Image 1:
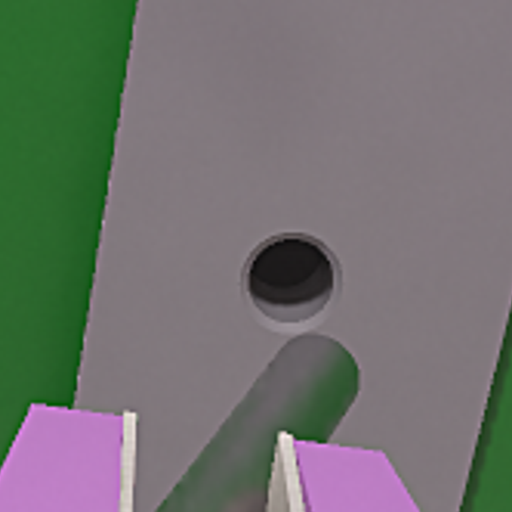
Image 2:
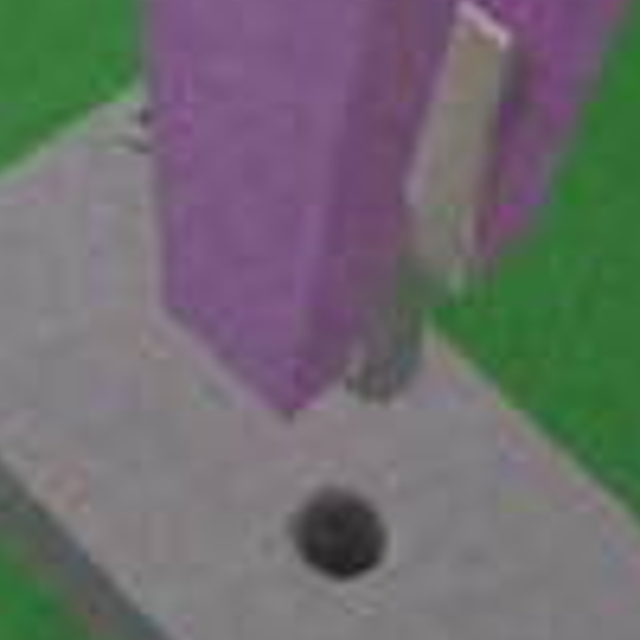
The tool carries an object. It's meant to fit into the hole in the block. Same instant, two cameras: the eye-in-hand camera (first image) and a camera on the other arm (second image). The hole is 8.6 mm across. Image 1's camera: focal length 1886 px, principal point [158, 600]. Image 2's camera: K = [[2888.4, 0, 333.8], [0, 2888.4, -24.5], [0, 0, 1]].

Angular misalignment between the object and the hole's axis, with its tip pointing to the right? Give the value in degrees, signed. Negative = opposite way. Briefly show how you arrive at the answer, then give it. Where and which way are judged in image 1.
Tip at [315, 376]
20 mm back along its center line: [244, 477]
If it were straight, that would be at [334, 458]
The difference has a component of 92.0 px to the left
At about 13.15 px/mm, that's 92.0 / 13.15 = 7.0 mm
Its rear end leans asin(7.0 / 20) = 20° that way, so its tip points to the right
Answer: 20
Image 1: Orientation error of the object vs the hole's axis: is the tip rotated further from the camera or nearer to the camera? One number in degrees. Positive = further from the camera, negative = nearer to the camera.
-1
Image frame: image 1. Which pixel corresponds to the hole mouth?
[291, 283]
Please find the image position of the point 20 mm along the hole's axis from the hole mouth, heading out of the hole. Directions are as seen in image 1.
[304, 343]
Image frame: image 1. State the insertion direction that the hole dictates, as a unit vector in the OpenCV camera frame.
[0.01, -0.42, 0.91]
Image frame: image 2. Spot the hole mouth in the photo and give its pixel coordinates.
[344, 533]
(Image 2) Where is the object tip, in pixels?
[377, 357]
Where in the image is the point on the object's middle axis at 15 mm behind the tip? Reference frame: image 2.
[372, 312]
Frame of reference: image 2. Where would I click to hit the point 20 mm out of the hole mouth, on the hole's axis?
[364, 418]
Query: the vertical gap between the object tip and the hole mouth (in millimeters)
29.3 mm
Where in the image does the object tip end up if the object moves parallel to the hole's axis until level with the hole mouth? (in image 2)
[347, 530]
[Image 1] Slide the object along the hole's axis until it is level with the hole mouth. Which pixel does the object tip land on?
[295, 284]
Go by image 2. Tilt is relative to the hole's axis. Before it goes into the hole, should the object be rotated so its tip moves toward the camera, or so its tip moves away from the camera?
It should be rotated so its tip moves toward the camera.
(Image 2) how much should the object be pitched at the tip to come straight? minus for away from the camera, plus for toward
+20°
